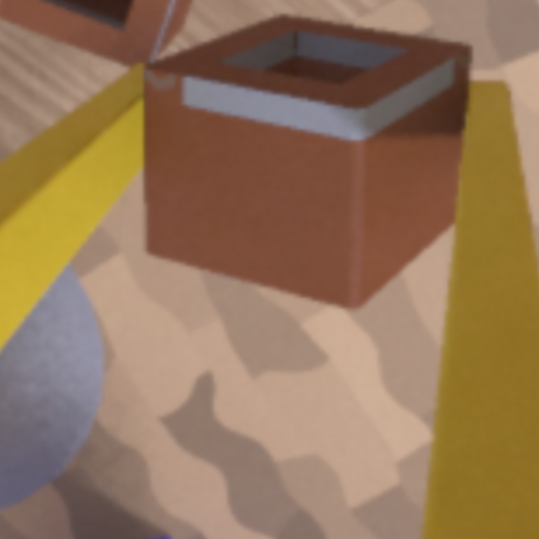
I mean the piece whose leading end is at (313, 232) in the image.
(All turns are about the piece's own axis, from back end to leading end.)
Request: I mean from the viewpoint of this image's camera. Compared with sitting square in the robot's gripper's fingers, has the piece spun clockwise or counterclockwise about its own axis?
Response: clockwise
